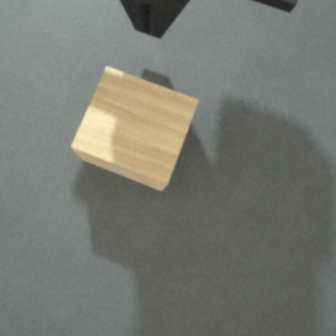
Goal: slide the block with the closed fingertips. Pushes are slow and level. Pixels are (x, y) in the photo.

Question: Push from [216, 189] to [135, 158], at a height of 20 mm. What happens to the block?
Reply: It slides, and turns clockwise by about 30° (seen from above).
